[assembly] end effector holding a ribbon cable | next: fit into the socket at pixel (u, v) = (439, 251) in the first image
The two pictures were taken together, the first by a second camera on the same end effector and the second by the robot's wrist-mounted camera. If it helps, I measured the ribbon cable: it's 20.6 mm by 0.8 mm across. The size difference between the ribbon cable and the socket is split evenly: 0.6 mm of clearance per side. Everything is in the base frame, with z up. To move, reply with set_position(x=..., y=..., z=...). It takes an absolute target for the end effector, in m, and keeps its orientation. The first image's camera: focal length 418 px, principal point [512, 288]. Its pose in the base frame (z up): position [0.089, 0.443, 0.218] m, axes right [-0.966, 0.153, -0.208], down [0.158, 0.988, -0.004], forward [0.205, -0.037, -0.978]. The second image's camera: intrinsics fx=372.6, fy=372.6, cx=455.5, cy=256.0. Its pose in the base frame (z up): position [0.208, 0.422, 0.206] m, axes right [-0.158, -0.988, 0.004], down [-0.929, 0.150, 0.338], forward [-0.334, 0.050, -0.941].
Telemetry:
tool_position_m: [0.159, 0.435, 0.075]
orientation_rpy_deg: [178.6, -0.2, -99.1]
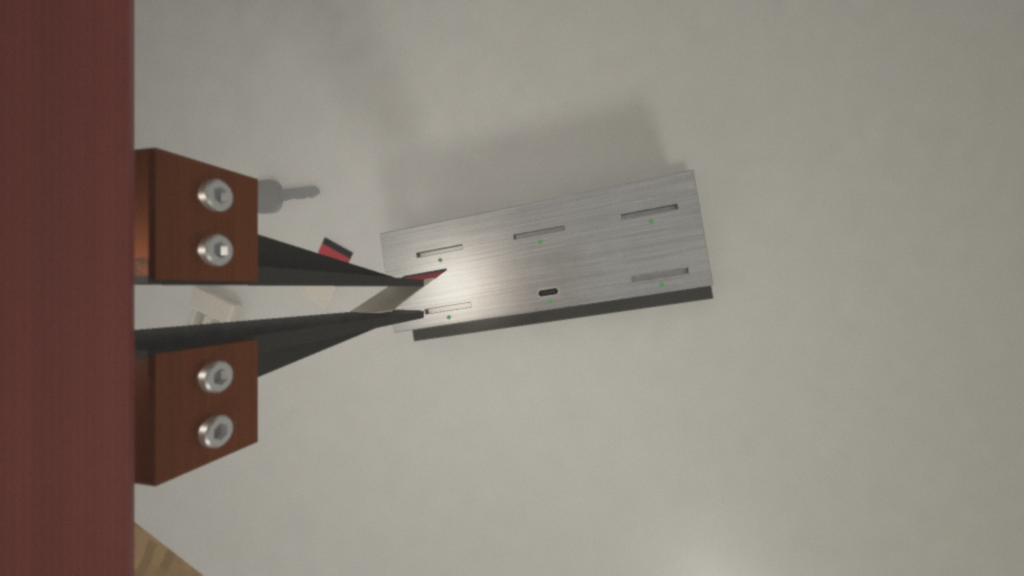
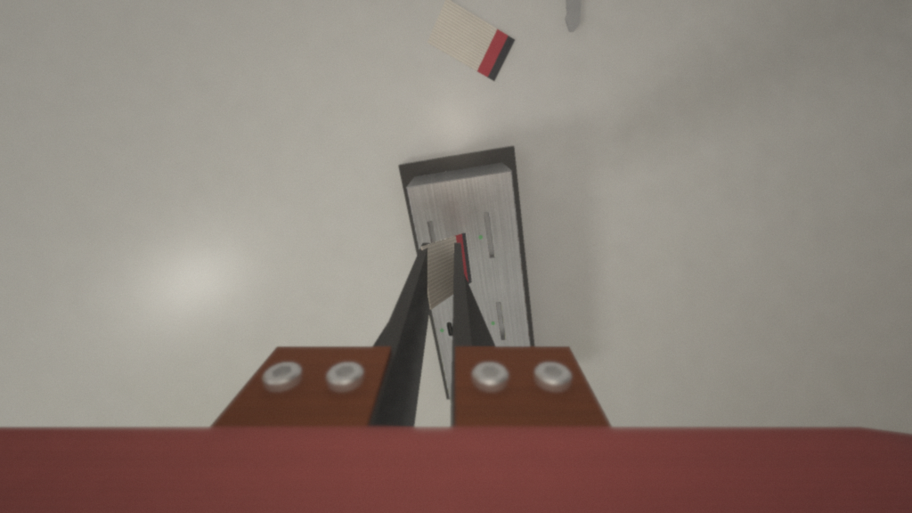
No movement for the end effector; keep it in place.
set_position(x=0.159, y=0.435, z=0.075)
